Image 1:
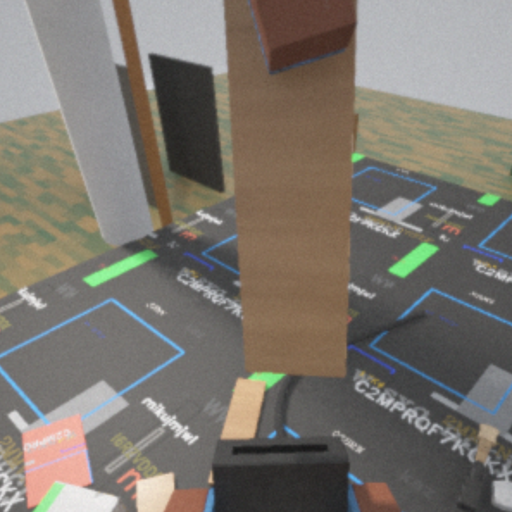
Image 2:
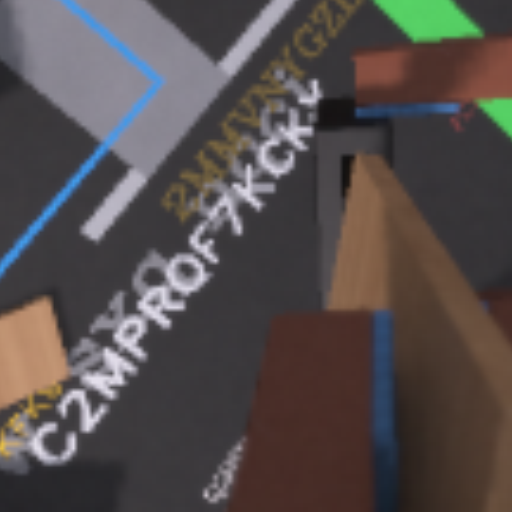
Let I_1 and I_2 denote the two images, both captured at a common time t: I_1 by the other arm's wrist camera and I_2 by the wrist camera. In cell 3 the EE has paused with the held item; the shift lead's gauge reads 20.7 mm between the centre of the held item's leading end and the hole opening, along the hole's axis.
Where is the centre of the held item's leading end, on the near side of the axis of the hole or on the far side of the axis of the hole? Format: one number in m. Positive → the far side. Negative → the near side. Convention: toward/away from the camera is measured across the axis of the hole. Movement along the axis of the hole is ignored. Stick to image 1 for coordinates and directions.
0.0008

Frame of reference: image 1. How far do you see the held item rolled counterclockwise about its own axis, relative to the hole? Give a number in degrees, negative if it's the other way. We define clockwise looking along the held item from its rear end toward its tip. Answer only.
-12

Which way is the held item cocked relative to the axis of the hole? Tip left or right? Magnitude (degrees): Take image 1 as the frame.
right, 1°

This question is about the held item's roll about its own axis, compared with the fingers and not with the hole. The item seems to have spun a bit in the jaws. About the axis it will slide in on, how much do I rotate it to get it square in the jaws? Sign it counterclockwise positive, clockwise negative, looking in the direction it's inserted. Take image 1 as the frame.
13°

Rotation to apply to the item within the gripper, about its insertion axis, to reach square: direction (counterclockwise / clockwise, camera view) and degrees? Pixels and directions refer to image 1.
counterclockwise, 13°

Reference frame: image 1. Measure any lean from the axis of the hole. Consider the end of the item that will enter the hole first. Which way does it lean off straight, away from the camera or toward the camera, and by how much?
Away from the camera, 5°
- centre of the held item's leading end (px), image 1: x=295, y=371
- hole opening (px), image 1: x=280, y=449
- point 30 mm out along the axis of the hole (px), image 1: x=279, y=336
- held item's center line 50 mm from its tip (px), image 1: x=292, y=147
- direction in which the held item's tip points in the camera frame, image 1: [0.01, 0.93, 0.36]
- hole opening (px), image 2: x=356, y=228
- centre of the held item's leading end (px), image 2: x=353, y=235
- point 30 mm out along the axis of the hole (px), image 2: x=360, y=278
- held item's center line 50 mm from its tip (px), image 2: x=401, y=352
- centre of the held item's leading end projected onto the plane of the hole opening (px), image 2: x=351, y=205
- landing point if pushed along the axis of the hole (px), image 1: x=295, y=447
